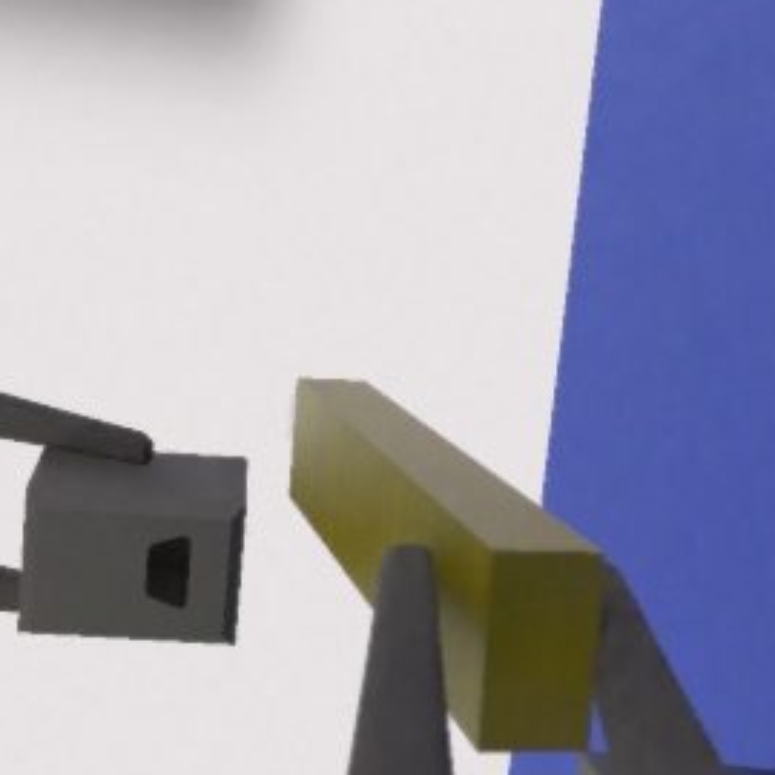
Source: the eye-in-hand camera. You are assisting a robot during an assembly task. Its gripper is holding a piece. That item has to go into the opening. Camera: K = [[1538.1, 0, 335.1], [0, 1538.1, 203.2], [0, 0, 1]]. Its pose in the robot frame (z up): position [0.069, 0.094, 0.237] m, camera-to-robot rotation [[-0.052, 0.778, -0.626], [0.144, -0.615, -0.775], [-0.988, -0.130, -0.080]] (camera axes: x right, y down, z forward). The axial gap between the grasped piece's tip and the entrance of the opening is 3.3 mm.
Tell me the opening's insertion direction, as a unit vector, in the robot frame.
[-0.73, -0.69, -0.01]
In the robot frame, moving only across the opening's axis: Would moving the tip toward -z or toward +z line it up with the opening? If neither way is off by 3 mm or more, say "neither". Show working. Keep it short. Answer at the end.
Move to the right ≈ -16.5 mm, along [-0.07, 0.08, -0.99]
Move away from the viewer ≈ 21.2 mm, along [0.68, -0.72, -0.10]
z: -16.5 × -0.99 + 21.2 × -0.1 = 14.2 mm
Answer: +z
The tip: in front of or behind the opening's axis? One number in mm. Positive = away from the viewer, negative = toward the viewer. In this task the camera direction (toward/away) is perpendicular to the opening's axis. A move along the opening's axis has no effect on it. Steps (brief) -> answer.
Tip at [306, 417], opening at [167, 571]
Gap along the axis ≈ 3.3 mm
Pushed straight in, it lands at [305, 410]
Its miss has a component of 163.8 px toward the viewer
Scale that way ≈ 7.73 px/mm
Offset = 163.8 / 7.73 = 21.2 mm
Answer: -21.2
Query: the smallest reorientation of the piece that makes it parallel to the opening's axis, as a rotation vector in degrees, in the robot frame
[5, -5, -7]
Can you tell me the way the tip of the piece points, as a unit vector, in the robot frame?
[-0.64, -0.76, 0.12]
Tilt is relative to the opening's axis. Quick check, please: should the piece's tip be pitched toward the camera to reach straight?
Yes
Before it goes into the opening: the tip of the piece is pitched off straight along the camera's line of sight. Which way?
Away from the lens
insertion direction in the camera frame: [-0.05, -0.14, 0.99]
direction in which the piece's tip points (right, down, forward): [-0.20, -0.04, 0.98]
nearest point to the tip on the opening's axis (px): [166, 581]
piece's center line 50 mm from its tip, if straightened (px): [325, 574]
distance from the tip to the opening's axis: 26.9 mm
